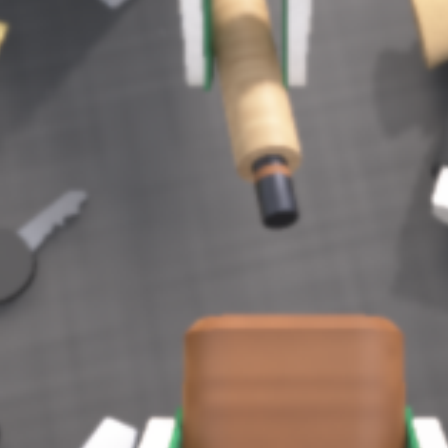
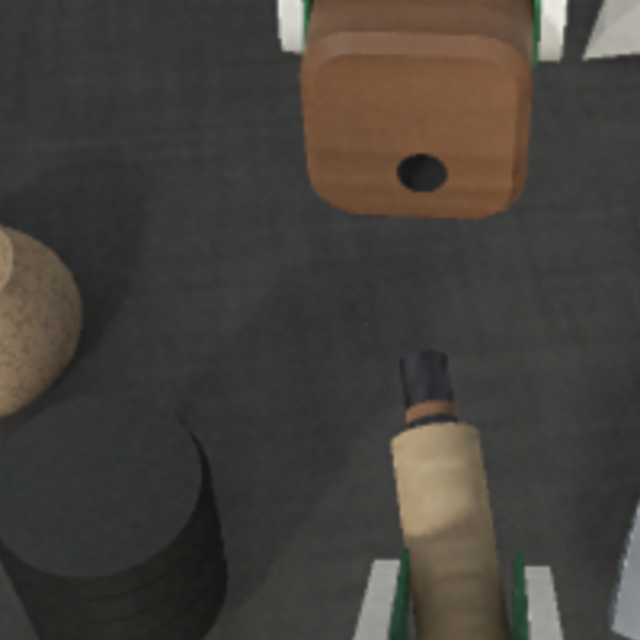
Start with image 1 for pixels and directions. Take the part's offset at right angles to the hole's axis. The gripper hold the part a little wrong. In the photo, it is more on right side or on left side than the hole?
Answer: Left side
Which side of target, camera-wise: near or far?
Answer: Far.
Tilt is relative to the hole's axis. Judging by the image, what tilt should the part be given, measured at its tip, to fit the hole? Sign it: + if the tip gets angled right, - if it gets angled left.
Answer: -11°
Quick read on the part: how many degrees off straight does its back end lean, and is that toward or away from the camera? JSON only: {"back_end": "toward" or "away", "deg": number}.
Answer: {"back_end": "away", "deg": 18}
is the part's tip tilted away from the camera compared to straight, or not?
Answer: no
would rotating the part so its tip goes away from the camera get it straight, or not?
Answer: yes
